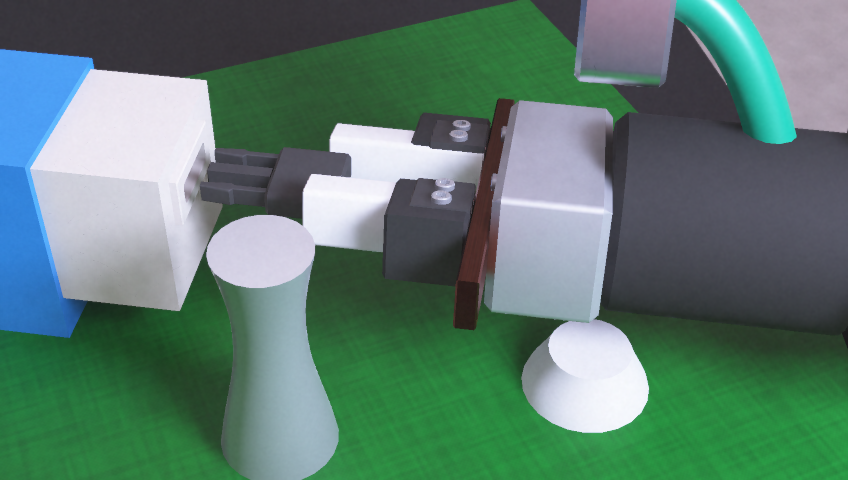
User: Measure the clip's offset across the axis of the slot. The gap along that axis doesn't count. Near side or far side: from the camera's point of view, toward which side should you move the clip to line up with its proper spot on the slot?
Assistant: Far side
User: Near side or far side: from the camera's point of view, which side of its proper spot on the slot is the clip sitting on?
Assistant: Near side
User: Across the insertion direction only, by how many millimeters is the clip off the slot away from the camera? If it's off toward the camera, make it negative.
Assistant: -3.6 mm
